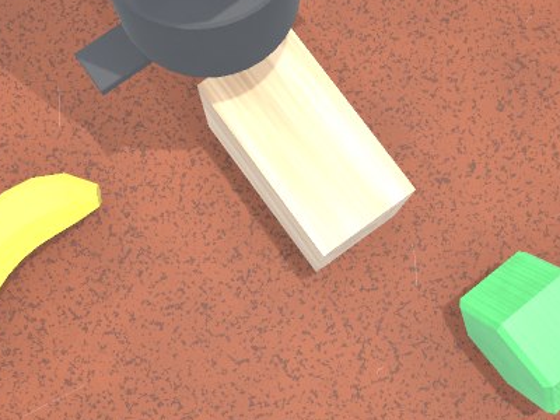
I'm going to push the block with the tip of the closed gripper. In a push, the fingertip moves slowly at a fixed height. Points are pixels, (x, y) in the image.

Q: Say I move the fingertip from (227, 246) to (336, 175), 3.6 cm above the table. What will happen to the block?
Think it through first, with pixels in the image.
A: In the image, it goes mostly right.
The center of mass is at (302, 154).
The push's line passes below the center of mass.
Pushing right, below the center of mass, turns it counterclockwise.
Answer: It slides, and turns counterclockwise by about 40° (seen from above).
